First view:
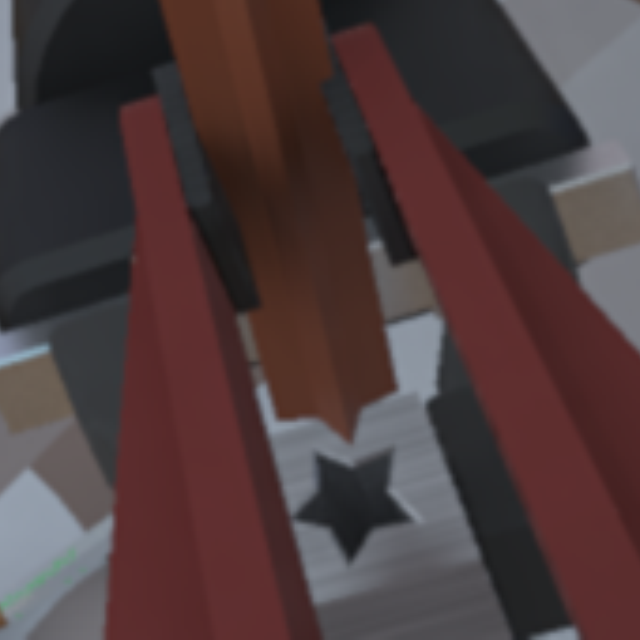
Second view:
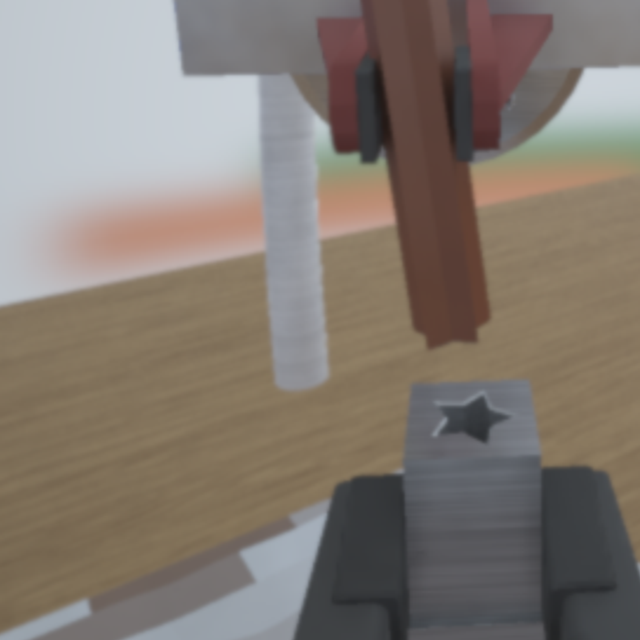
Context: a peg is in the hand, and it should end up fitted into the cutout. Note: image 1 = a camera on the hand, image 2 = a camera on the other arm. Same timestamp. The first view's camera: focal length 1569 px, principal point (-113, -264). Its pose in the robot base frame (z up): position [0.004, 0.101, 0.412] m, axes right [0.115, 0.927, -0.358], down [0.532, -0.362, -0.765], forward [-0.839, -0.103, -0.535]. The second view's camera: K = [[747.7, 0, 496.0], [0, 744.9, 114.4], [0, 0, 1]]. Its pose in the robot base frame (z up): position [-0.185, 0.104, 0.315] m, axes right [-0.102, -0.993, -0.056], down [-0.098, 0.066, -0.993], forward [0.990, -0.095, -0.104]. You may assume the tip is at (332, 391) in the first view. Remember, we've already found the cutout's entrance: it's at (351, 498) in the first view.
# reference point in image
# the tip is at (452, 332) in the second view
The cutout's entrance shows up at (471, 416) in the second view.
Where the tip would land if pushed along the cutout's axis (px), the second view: (455, 419)
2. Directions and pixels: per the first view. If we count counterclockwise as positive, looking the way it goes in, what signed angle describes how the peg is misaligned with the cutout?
20°
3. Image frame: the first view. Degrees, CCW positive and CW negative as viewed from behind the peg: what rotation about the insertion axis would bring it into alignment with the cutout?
-20°
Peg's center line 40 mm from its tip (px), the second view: (411, 57)
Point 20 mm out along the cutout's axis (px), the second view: (468, 292)
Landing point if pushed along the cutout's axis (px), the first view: (372, 485)
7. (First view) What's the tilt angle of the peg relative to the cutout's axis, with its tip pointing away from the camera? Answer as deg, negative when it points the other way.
+4
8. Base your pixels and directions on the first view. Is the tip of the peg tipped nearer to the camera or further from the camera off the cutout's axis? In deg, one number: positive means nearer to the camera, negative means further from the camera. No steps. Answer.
-4
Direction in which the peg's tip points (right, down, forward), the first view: [0.29, 0.82, 0.49]
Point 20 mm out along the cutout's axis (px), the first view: (291, 364)
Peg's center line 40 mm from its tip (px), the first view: (257, 83)
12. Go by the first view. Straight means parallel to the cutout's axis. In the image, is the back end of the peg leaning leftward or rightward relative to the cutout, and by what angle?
Rightward, 6°
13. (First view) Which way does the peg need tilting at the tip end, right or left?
Right
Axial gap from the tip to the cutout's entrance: 14.1 mm
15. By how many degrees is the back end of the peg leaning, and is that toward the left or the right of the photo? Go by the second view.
6°, toward the left.
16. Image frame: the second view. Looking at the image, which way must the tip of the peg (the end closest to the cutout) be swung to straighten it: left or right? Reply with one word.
left
